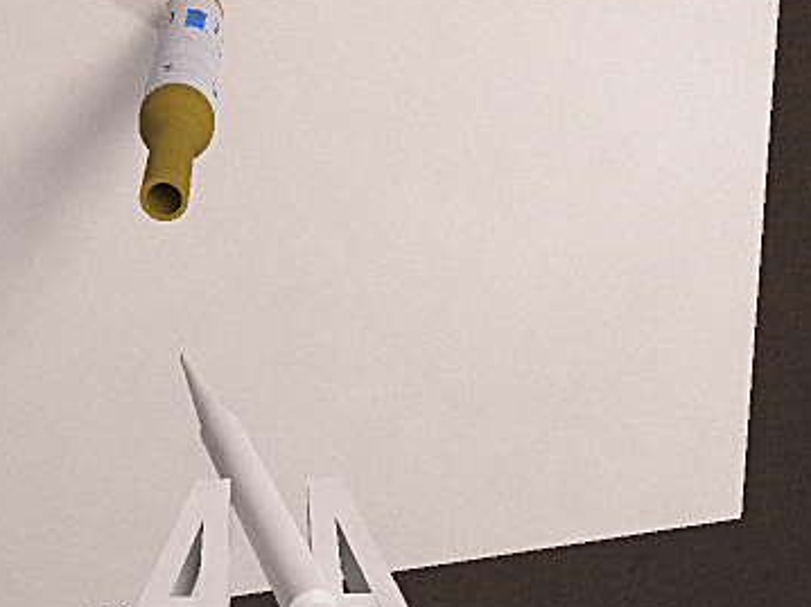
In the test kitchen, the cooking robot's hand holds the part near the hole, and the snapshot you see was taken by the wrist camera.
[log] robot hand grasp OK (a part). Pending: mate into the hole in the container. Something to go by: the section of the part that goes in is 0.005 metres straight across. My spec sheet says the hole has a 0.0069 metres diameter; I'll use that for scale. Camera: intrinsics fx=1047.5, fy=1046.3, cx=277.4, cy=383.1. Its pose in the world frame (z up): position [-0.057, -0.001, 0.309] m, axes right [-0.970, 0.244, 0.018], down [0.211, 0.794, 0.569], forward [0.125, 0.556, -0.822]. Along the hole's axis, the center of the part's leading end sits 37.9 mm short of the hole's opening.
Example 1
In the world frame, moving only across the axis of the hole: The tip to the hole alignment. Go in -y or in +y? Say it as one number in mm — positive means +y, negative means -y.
-12

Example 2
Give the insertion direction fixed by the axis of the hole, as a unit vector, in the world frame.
[0.00, 0.00, -1.00]

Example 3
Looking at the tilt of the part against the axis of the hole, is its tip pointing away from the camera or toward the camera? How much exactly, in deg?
away, 10.8°

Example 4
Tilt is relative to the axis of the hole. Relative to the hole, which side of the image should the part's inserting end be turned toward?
Right

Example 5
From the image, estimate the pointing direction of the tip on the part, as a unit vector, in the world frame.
[0.29, 0.07, -0.95]

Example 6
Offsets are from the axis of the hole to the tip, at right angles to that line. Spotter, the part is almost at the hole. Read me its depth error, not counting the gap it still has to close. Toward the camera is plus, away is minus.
-10 mm

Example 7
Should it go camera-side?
Yes.

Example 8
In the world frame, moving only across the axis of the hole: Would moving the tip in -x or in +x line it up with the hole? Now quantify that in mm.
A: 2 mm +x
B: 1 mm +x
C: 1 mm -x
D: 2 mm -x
A
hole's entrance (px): (163, 199)
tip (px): (182, 355)
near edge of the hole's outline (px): (166, 182)
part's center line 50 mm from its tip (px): (262, 513)
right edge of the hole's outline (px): (181, 201)
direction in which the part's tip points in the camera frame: [-0.28, -0.43, 0.86]
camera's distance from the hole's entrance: 20.5 cm
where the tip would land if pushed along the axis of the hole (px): (192, 250)
